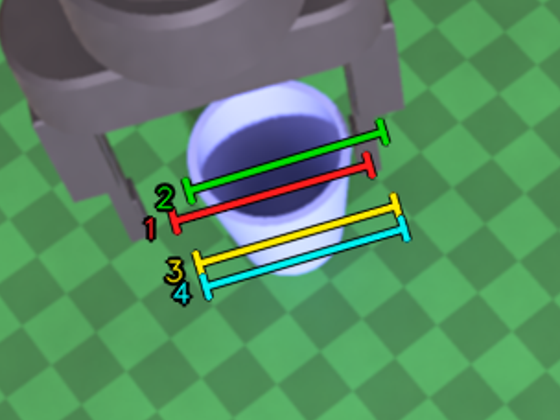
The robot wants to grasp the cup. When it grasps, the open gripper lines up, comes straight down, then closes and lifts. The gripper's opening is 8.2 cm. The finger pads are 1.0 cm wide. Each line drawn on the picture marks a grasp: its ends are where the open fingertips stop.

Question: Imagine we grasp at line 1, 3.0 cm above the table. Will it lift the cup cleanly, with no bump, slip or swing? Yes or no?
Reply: Yes
